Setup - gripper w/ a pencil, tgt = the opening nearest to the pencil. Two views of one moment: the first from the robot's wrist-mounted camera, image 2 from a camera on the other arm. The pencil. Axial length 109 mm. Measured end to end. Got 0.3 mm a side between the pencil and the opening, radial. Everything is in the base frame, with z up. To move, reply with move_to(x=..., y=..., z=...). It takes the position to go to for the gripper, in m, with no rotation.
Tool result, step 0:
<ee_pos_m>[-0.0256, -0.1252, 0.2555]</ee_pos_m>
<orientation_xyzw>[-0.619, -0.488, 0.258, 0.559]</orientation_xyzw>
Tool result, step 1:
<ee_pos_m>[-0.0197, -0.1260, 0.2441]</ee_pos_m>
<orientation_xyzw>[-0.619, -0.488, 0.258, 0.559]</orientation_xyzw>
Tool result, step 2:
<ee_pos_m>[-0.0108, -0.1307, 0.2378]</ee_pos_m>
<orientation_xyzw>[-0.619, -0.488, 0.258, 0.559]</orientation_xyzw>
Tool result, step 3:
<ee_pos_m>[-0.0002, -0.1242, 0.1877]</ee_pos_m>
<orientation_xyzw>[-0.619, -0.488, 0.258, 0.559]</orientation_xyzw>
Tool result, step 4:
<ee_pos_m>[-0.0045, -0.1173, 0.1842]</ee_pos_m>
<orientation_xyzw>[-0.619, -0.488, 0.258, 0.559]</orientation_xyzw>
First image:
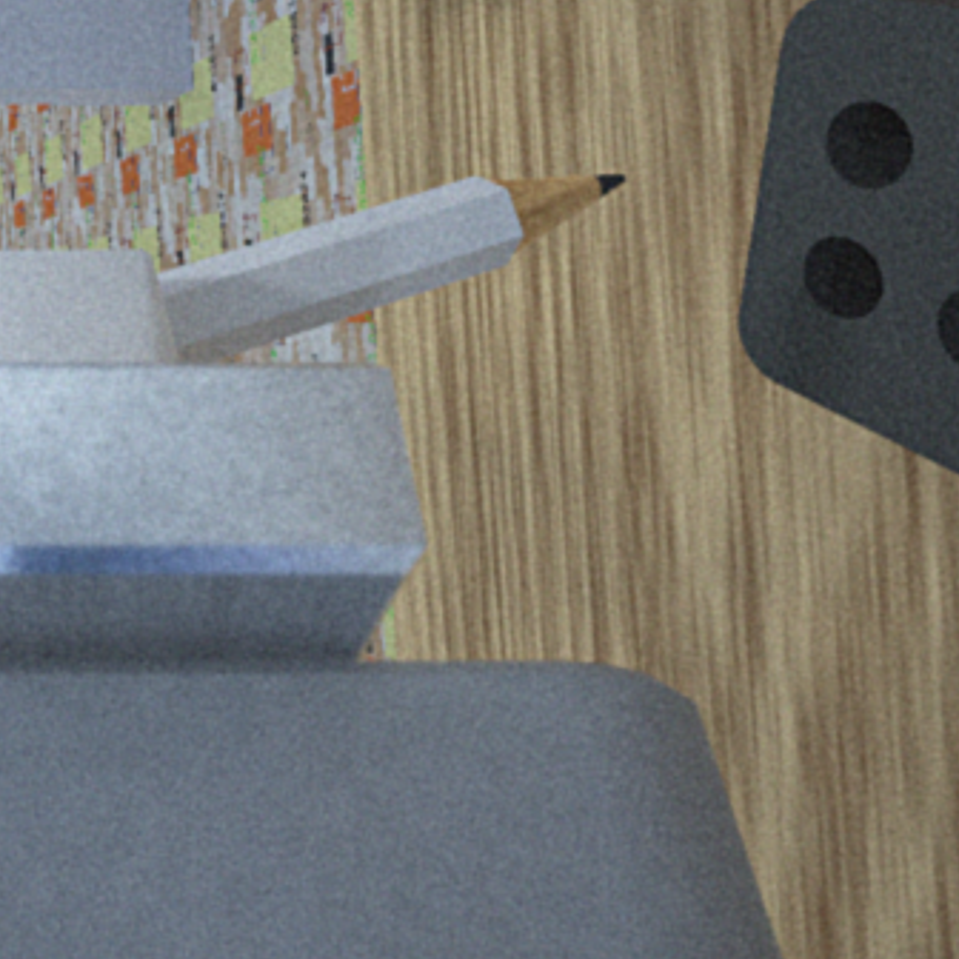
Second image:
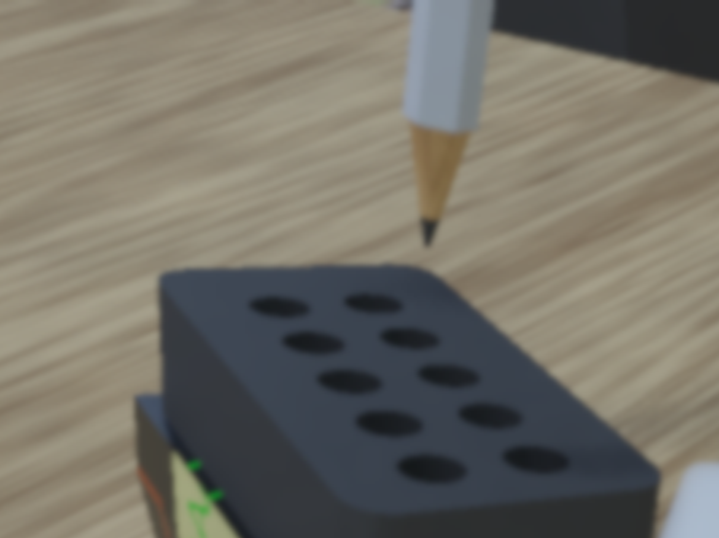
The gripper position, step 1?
[-0.0197, -0.1260, 0.2441]
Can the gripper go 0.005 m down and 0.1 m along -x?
move_to(x=-0.1045, y=-0.1173, z=0.1792)
